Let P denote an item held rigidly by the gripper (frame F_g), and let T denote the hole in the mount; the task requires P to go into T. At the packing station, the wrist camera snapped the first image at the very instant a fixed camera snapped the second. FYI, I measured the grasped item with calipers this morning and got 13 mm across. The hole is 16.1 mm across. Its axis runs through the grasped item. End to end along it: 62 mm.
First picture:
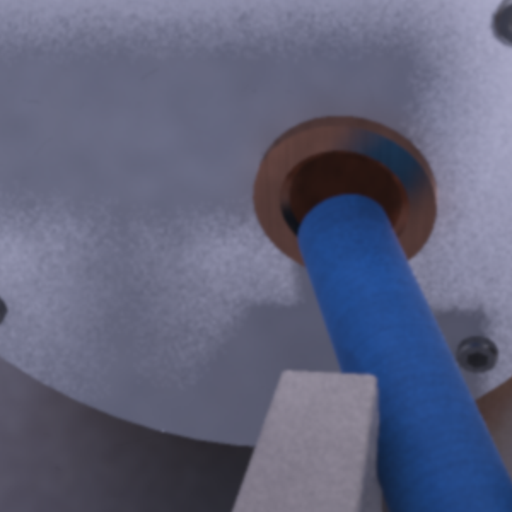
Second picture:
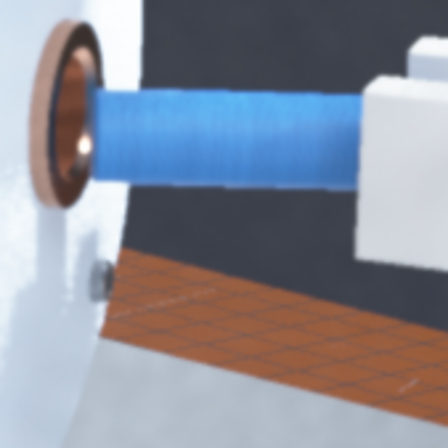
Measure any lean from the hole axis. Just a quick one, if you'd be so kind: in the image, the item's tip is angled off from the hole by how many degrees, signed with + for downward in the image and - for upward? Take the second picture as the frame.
+4°
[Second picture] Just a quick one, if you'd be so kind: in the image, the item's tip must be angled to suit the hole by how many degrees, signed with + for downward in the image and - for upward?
-4°
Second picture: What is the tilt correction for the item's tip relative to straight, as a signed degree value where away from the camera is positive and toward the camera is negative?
+20°
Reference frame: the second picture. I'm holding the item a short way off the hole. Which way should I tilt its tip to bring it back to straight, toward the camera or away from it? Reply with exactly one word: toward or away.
away
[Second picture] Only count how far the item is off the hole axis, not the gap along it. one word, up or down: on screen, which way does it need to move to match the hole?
up
